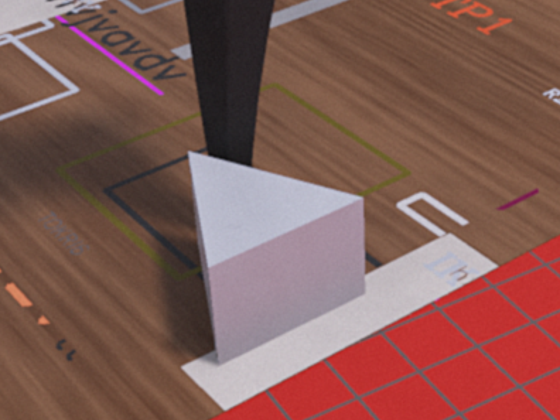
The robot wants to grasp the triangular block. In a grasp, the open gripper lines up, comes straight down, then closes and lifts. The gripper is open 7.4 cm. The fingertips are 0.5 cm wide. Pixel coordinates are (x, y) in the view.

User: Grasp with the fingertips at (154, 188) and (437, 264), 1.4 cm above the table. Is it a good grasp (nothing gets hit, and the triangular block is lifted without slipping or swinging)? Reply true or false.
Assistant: true
